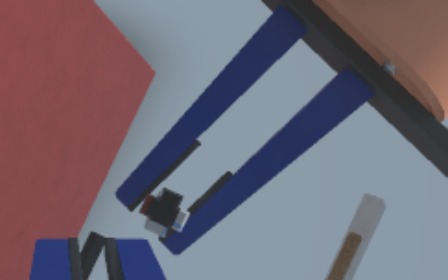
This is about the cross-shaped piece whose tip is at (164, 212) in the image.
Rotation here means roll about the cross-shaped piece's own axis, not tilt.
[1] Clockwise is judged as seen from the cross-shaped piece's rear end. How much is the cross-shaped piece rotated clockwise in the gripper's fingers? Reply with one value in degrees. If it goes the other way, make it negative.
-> 20

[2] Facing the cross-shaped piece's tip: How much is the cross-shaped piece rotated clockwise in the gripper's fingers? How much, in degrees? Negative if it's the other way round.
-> -20
